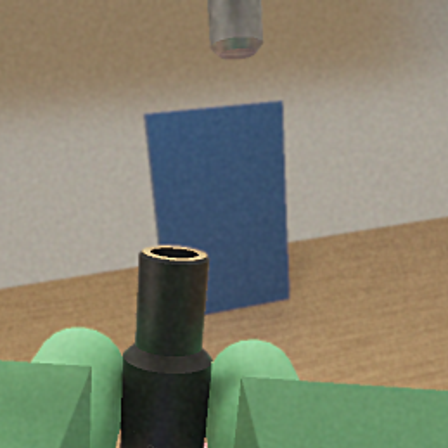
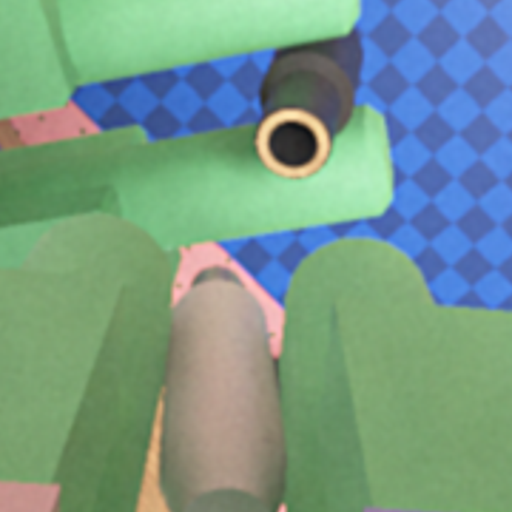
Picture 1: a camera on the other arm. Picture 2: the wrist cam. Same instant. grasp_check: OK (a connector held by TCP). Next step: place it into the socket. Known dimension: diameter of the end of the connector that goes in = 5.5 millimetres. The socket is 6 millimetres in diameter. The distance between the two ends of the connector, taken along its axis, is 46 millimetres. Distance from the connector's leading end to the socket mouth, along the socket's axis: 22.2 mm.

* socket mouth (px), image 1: (174, 253)
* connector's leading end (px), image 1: (237, 54)
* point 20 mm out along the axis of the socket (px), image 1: (186, 74)
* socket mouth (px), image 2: (293, 144)
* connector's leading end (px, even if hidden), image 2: (216, 288)
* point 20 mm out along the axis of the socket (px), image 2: (268, 224)
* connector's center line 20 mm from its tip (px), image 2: (219, 366)
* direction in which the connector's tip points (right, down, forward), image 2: [-0.09, -0.39, 0.92]
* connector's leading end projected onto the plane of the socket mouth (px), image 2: (250, 193)
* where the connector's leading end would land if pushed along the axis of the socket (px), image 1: (217, 267)
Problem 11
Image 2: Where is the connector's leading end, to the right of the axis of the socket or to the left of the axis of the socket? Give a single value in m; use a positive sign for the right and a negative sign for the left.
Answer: -0.0029
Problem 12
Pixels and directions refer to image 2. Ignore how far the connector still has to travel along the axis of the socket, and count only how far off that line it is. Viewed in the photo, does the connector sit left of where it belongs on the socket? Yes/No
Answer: Yes
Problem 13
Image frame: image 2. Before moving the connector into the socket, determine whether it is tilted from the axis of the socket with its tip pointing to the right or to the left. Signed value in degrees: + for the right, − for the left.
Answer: -7
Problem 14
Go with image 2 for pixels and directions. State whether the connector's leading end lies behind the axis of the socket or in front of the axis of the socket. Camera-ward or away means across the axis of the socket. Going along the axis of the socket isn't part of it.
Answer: behind
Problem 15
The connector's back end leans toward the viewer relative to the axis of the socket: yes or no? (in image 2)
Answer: yes
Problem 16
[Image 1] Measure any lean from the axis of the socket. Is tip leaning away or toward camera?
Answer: toward
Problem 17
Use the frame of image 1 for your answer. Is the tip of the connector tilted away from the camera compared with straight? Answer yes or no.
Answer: no
